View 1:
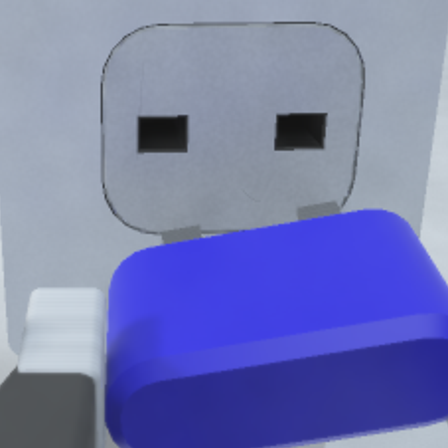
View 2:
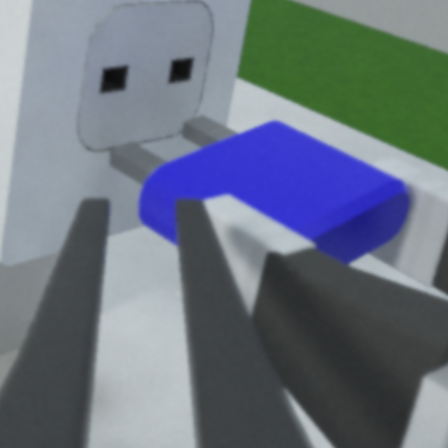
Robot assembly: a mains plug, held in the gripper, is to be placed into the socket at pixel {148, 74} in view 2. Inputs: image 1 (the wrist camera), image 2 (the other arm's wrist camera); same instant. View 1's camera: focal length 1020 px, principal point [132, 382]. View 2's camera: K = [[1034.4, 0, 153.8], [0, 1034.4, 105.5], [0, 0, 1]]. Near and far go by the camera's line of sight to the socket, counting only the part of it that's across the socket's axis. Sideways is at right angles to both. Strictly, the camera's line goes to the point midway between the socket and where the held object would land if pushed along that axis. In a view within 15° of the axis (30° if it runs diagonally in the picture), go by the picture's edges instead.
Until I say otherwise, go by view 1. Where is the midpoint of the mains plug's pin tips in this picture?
[249, 226]

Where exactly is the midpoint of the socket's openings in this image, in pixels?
[231, 133]

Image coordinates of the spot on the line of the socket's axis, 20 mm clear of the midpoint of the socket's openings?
[253, 168]

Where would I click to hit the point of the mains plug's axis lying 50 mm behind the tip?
[290, 383]

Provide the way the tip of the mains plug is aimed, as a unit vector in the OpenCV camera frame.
[0.00, -0.51, 0.86]

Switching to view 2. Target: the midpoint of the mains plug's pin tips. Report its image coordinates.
[156, 138]

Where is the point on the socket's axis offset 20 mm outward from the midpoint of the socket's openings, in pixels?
[217, 102]

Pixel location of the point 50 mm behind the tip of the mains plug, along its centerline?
[328, 234]

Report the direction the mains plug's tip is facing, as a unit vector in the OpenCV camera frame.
[-0.67, -0.35, 0.65]

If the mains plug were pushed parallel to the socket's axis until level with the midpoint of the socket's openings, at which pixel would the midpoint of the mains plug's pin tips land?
[148, 134]

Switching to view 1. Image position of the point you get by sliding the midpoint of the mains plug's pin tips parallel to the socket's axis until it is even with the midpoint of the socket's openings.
[246, 221]

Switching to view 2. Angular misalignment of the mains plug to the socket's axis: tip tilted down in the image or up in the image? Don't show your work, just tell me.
up

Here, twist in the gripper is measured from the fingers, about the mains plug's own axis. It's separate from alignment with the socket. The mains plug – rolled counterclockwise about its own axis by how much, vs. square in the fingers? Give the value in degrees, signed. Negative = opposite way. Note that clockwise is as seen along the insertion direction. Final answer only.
11

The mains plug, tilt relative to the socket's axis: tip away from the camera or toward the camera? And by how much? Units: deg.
away, 3 degrees

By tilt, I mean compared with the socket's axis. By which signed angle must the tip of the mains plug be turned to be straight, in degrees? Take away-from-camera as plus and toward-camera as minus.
-3°

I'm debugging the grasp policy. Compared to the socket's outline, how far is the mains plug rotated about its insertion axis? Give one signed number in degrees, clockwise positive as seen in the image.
-11°

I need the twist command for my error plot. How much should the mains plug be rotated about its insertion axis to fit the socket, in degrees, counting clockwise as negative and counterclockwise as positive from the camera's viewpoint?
-11°

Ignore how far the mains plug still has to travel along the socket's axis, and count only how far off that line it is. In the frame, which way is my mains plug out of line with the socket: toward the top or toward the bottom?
bottom

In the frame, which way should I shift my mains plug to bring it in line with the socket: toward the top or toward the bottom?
top

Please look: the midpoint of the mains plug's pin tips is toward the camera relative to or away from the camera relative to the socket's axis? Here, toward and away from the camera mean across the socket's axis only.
away

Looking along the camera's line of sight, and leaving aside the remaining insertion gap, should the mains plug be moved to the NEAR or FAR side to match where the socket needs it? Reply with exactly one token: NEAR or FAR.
NEAR

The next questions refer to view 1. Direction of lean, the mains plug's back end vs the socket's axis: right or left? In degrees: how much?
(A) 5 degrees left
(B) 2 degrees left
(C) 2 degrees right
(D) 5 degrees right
A

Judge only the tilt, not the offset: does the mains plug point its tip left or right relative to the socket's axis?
right
